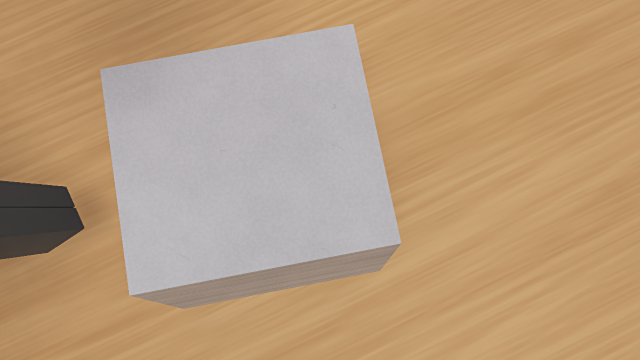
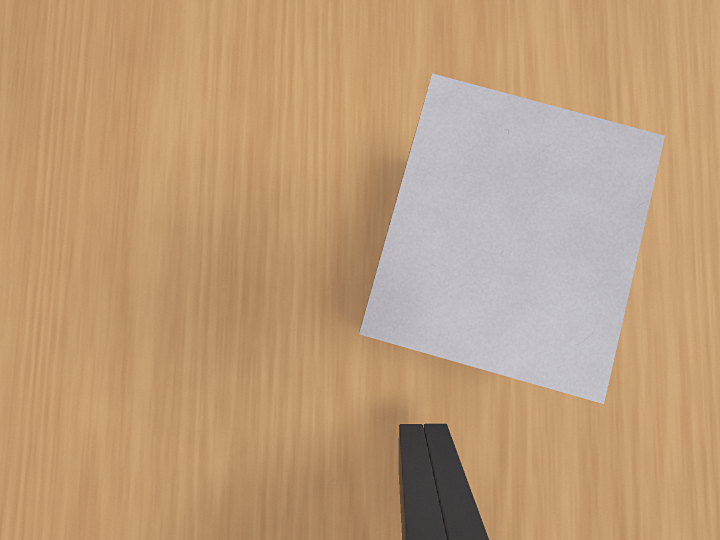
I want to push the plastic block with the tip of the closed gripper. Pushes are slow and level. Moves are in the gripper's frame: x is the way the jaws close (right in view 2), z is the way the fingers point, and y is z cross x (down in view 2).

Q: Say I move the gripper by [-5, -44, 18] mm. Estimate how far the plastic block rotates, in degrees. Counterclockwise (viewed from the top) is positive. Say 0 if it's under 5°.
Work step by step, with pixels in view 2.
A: The push goes from [422, 446] to [405, 302].
In view 2, it goes mostly up.
The center of mass is at [480, 252].
The push's line passes left of the center of mass.
Pushing up, left of the center of mass, turns it clockwise.
Answer: -17
